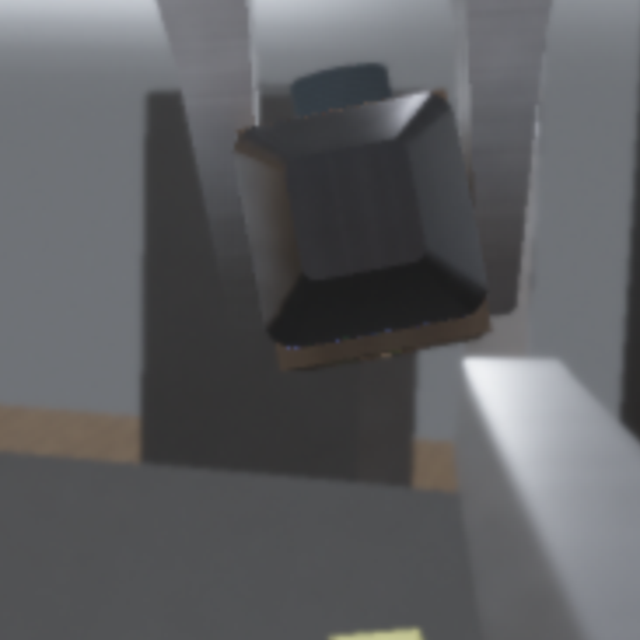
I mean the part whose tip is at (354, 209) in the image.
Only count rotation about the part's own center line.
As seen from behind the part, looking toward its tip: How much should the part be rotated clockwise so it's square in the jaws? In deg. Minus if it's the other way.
-7
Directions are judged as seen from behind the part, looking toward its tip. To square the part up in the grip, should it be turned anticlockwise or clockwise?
Anticlockwise
